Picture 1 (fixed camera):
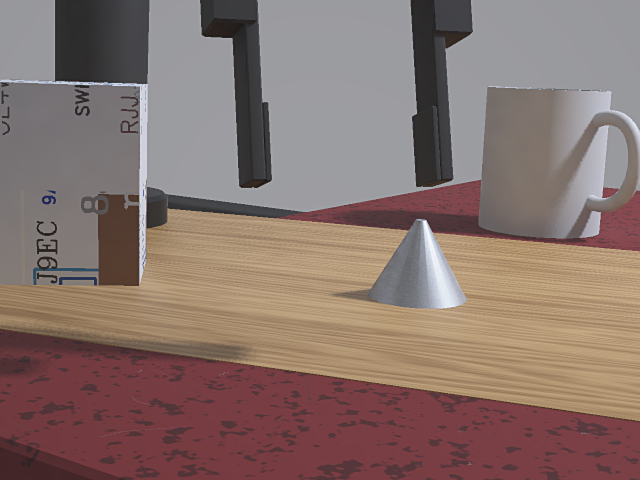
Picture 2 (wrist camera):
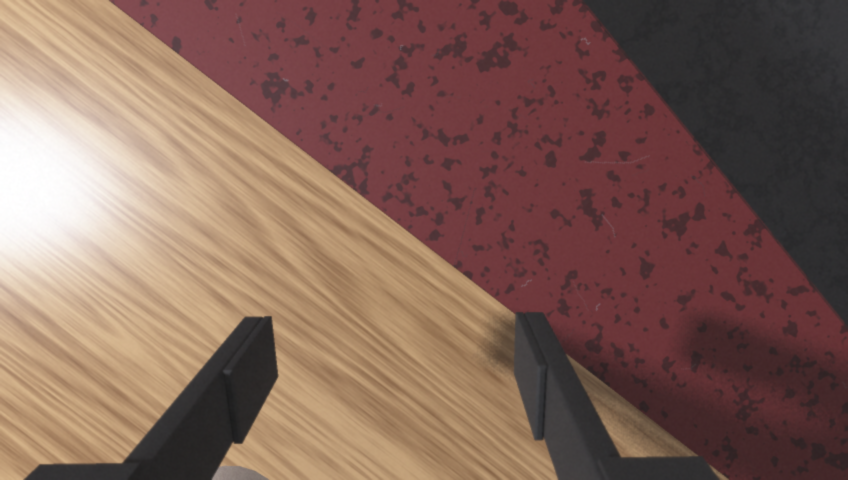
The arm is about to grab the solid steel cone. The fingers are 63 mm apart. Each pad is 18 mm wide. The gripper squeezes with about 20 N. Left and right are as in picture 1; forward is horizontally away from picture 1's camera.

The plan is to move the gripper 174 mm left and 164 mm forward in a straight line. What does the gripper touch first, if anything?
The box
